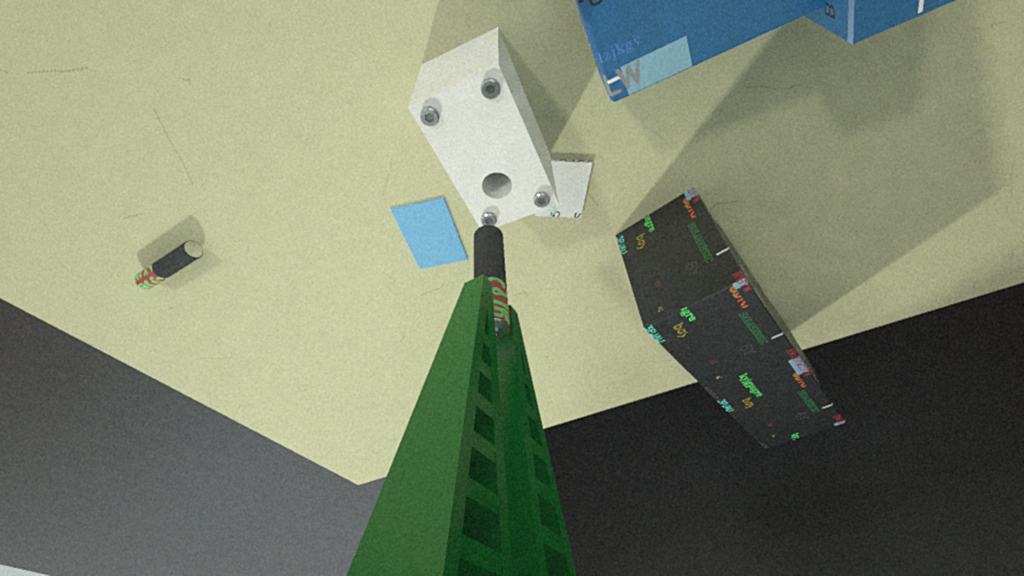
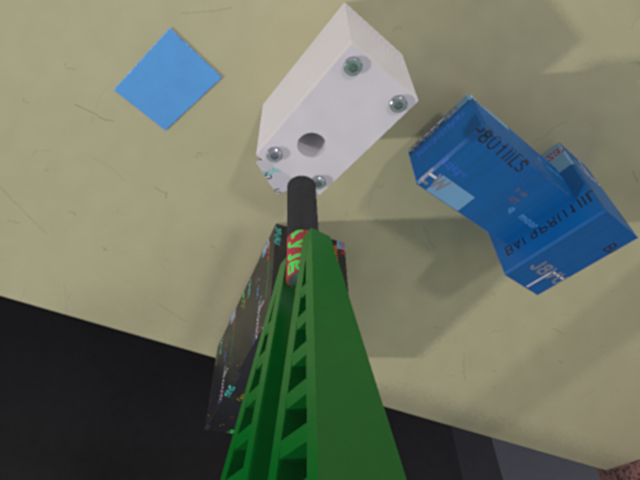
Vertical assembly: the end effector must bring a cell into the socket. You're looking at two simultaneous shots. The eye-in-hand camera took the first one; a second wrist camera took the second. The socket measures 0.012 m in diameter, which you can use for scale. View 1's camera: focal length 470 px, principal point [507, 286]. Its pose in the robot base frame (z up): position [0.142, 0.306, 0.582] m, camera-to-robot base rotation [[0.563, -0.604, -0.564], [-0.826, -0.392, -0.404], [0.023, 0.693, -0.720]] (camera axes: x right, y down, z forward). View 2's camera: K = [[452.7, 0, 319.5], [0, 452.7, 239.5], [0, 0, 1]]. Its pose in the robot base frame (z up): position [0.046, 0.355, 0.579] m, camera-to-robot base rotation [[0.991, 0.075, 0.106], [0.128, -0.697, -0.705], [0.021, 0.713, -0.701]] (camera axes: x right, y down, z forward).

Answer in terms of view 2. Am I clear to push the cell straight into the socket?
Not yet. Move the cell 4 mm right and 2 mm to the far side. Then push it straight in.

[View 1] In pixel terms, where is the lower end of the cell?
[488, 236]

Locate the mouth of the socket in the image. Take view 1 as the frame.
[496, 185]

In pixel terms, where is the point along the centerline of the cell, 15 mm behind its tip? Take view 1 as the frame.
[489, 263]

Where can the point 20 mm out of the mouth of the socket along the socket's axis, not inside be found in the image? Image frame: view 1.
[497, 215]

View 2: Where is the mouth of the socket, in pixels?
[311, 145]

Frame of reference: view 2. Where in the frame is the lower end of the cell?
[301, 186]

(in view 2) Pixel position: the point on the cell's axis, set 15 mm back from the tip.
[302, 214]

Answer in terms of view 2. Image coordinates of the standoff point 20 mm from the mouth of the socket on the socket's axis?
[312, 175]

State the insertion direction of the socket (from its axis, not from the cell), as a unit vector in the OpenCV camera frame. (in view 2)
[-0.02, -0.71, 0.70]

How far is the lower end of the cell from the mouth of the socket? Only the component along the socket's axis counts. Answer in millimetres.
29 mm

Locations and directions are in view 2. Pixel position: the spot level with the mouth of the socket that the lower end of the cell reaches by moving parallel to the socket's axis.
[302, 141]

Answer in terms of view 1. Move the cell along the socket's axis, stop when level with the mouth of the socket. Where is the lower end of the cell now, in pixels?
[488, 191]

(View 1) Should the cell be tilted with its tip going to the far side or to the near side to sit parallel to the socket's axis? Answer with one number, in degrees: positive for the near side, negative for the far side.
+1

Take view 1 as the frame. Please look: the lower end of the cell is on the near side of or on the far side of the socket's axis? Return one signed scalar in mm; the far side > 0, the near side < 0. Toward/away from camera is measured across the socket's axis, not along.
+3

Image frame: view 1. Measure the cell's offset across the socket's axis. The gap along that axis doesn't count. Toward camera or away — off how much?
3 mm away from the camera.
